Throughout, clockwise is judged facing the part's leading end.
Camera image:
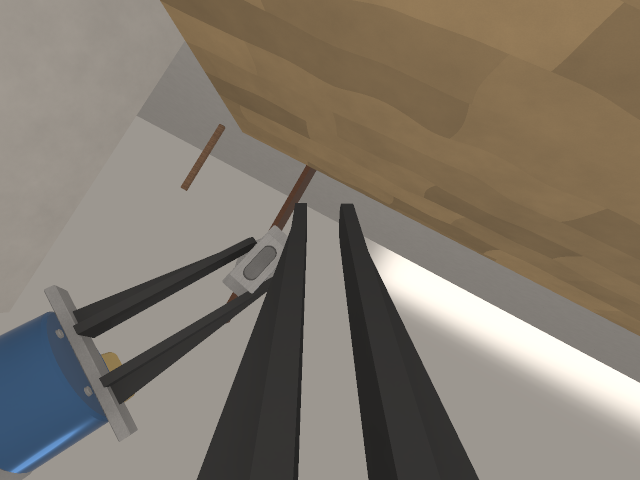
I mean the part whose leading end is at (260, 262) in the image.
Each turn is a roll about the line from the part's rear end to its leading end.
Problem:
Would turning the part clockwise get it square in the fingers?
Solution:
yes
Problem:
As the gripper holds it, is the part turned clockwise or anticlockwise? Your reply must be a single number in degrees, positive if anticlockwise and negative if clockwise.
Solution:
16
